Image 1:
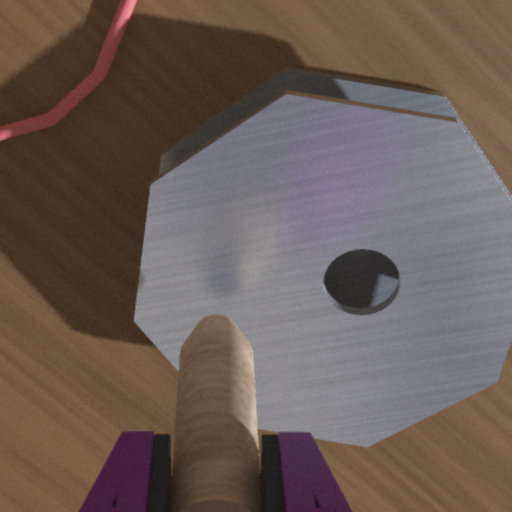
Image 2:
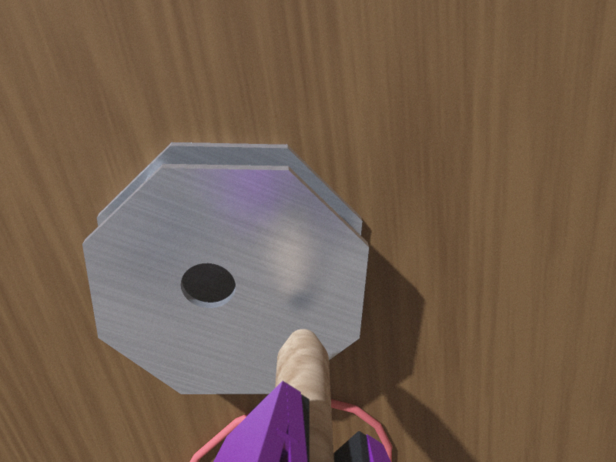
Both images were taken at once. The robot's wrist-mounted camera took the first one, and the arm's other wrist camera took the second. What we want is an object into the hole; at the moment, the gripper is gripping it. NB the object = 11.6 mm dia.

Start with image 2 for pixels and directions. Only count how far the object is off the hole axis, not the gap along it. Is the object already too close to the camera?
No
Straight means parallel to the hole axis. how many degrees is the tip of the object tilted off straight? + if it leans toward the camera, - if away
-4°
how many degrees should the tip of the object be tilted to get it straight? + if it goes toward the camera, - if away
+4°
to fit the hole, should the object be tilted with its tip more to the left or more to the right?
left
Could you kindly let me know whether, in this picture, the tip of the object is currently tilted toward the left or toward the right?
The tip is tilted toward the right.
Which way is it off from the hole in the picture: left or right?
Right
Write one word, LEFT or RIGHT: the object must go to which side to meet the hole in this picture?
LEFT
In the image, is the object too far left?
No
